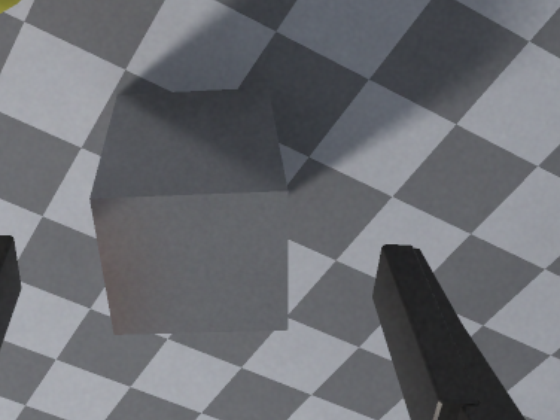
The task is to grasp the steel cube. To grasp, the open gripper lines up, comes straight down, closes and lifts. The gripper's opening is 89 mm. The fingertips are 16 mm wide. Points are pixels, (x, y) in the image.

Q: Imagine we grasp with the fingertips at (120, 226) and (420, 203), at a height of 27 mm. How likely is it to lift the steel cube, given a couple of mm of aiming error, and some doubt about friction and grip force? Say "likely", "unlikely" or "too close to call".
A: too close to call
